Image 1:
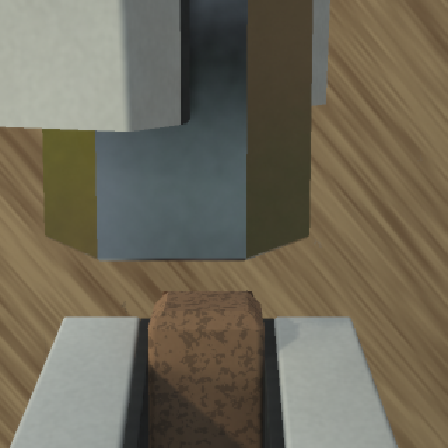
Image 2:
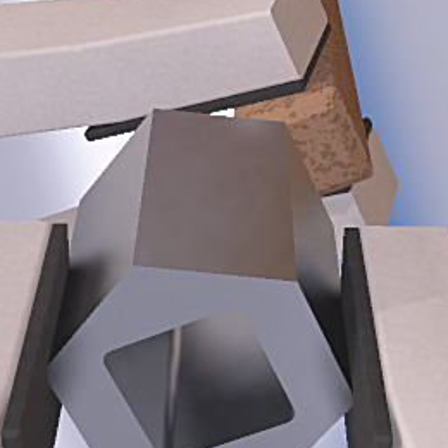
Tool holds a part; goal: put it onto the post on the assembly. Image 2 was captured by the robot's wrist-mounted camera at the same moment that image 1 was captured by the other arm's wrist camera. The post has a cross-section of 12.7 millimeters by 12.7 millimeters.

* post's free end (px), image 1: [206, 300]
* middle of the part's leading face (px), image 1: [177, 238]
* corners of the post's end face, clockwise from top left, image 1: [163, 290], [251, 290], [254, 312], [157, 312]
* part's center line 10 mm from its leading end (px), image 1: [176, 141]
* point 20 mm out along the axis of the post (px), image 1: [206, 125]
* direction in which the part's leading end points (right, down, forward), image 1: [0.00, 0.99, 0.14]
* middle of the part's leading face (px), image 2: [207, 211]
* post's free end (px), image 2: [304, 157]
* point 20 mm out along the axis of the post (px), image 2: [315, 255]
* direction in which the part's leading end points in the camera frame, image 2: [0.01, -0.44, 0.90]
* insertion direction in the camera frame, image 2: [0.01, -0.43, 0.90]
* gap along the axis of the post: 9.1 mm
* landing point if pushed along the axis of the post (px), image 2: [208, 169]
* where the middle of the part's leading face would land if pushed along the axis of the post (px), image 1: [177, 324]

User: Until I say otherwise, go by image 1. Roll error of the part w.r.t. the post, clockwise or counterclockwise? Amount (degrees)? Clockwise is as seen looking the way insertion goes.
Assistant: counterclockwise, 0.1°

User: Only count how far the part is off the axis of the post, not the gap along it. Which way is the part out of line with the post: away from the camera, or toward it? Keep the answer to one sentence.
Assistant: It is out of line toward the camera.

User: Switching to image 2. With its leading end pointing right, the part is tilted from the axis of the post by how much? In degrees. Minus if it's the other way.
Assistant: 0.3

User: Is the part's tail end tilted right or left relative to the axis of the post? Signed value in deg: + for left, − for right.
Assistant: 0.3
